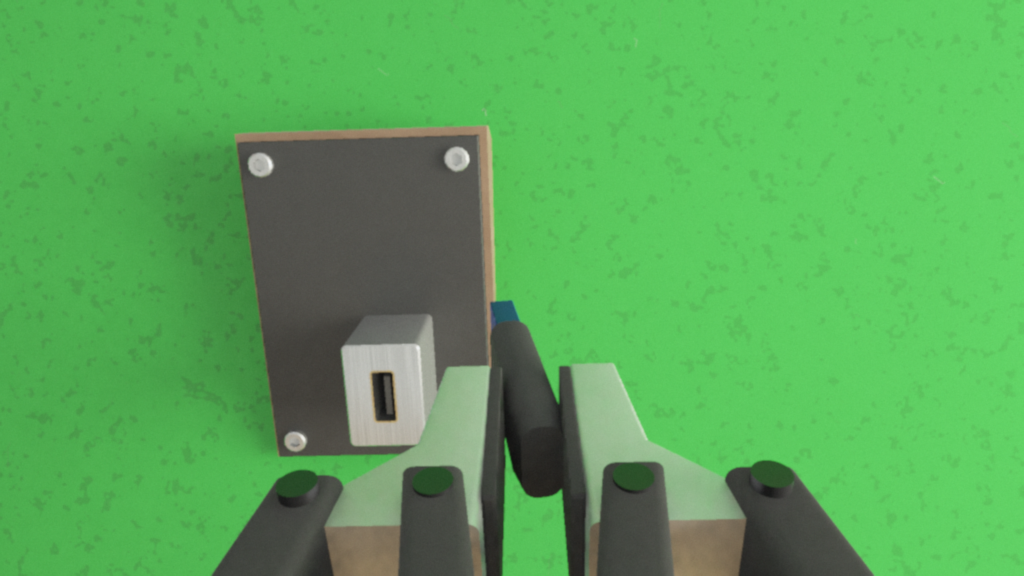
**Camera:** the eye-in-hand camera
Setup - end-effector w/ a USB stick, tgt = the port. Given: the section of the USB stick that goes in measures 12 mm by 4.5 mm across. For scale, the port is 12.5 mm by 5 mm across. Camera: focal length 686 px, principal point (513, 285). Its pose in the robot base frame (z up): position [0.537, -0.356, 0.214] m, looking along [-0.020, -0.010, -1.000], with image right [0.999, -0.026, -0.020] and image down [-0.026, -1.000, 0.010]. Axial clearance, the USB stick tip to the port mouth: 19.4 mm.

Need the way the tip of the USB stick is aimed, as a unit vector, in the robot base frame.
[-0.15, 0.34, -0.93]

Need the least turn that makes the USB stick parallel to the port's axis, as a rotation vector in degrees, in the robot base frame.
[-5, -8, -2]

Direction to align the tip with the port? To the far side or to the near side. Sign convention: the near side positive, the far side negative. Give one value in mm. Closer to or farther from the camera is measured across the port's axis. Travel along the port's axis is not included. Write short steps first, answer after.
Tip at (502, 328), port at (383, 396)
Gap along the axis ≈ 19.4 mm
Pushed straight in, it lands at (504, 300)
Its miss has a component of 127.7 px to the near side
Scale that way ≈ 4.07 px/mm
Offset = 127.7 / 4.07 = 31.4 mm
So: -31.4

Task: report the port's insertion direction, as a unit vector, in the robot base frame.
[0.00, 0.26, -0.97]

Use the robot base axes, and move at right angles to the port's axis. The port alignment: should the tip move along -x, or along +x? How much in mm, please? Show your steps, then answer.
Move right ≈ -19.7 mm, along [0.94, -0.33, -0.09]
Move to the far side ≈ 31.4 mm, along [-0.34, -0.91, -0.24]
x: -19.7 × 0.94 + 31.4 × -0.34 = -29.2 mm
So: -x, 29.2 mm

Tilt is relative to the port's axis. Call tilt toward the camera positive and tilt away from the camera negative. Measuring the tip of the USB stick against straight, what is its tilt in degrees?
+2°

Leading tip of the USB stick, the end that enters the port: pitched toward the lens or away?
Toward the lens

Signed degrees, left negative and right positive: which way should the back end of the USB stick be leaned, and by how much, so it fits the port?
-10°

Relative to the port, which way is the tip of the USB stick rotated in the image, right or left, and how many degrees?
Left, 10 degrees

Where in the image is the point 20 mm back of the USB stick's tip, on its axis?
(516, 375)

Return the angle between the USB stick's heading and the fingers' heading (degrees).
9°

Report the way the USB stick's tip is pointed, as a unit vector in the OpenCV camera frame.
[-0.14, -0.35, 0.93]

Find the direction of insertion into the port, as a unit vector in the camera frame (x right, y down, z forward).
[0.01, -0.27, 0.96]
